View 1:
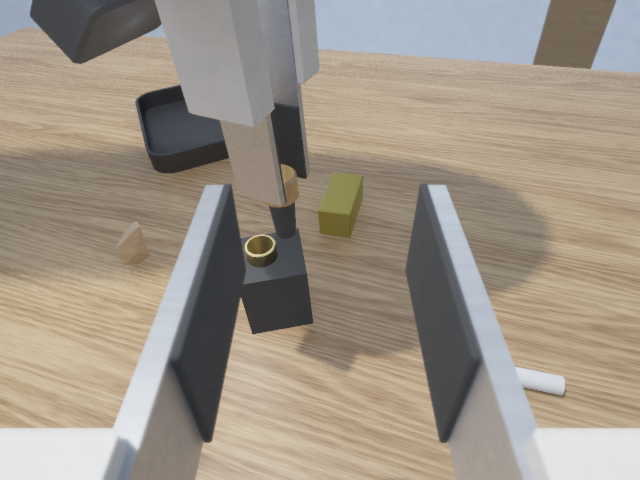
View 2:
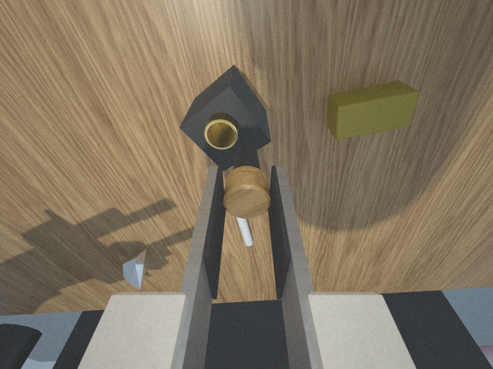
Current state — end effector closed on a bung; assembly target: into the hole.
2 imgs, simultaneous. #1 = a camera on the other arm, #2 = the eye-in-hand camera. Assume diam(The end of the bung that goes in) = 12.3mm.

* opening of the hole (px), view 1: (259, 245)
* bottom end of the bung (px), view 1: (286, 231)
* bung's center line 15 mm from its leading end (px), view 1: (282, 208)
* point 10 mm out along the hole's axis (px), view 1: (256, 230)
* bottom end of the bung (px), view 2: (246, 152)
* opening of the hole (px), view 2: (220, 135)
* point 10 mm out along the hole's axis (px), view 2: (218, 146)
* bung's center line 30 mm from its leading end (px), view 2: (246, 194)
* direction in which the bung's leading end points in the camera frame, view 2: [0.00, -0.65, 0.76]
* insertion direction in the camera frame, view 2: [0.00, -0.65, 0.76]
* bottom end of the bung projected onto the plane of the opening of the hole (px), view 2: (246, 150)
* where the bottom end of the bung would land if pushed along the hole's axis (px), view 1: (286, 234)

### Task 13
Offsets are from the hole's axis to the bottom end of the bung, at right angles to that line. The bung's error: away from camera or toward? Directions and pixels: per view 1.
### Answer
Away from the camera.

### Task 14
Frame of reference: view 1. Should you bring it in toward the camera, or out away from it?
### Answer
In toward the camera

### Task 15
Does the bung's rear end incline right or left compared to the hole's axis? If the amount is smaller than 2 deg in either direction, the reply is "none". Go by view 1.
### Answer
none

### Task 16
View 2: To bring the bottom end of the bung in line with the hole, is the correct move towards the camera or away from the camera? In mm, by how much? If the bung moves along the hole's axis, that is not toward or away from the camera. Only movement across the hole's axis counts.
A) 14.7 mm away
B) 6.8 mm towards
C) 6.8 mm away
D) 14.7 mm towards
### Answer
B
